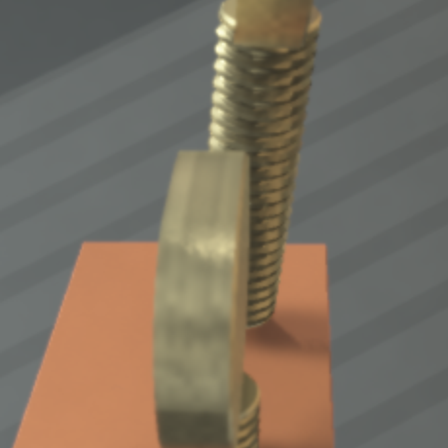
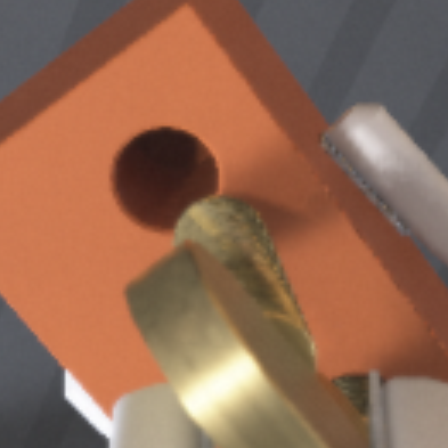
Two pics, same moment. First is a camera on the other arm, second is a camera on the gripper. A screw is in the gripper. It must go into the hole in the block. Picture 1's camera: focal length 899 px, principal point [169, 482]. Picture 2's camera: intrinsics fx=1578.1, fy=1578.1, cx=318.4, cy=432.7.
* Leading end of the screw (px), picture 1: [235, 307]
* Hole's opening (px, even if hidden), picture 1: [230, 292]
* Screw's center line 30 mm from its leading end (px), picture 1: [264, 60]
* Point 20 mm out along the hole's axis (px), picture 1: [230, 143]
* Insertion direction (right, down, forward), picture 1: [0.05, 0.72, 0.70]
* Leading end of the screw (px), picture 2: [219, 239]
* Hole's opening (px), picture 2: [167, 179]
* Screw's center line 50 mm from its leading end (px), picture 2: [286, 443]
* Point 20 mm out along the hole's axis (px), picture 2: [156, 239]
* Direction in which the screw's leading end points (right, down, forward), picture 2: [-0.16, -0.42, 0.90]
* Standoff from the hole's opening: 2.8 mm
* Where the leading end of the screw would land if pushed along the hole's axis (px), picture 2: [220, 231]
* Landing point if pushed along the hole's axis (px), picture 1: [235, 326]
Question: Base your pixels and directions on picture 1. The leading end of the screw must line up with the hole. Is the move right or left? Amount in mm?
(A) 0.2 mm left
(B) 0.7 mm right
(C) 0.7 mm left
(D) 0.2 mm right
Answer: C
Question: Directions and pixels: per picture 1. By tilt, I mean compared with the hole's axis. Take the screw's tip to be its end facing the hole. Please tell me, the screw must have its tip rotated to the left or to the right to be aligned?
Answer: To the right.
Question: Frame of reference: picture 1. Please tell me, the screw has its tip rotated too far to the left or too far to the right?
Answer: Too far to the left.
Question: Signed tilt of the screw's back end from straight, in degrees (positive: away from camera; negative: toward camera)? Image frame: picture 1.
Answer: -4°
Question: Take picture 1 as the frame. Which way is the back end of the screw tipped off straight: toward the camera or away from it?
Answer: The back end is tipped toward the camera.
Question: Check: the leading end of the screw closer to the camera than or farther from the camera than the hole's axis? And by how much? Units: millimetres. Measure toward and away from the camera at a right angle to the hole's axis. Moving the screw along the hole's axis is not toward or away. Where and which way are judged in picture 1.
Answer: Closer, 7.7 mm
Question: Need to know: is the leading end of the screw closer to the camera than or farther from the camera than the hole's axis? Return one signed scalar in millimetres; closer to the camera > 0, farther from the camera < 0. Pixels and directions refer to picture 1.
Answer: 7.7
